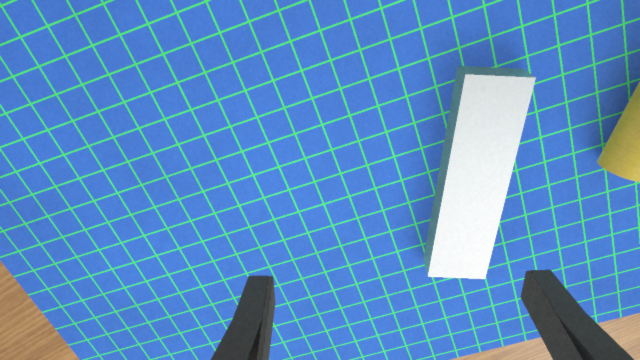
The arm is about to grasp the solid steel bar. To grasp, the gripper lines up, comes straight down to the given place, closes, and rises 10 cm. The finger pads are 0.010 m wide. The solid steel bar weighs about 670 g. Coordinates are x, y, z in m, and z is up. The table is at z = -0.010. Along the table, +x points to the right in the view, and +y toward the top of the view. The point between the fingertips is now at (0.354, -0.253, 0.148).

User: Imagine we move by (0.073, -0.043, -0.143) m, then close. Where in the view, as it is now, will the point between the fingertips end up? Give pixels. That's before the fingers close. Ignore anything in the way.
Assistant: (484, 186)

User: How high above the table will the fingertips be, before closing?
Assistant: 0.014 m

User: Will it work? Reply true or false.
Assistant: true

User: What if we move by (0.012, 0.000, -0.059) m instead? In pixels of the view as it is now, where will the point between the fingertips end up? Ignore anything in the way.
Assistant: (407, 190)

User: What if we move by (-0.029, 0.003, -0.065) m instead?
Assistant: (306, 177)

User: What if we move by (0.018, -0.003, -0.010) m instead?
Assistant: (449, 274)

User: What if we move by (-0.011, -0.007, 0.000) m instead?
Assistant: (360, 305)

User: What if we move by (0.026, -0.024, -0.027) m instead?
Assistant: (453, 289)

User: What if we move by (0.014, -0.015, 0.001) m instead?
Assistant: (439, 326)

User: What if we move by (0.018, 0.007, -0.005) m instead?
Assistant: (458, 258)

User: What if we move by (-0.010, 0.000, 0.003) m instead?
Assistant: (366, 292)
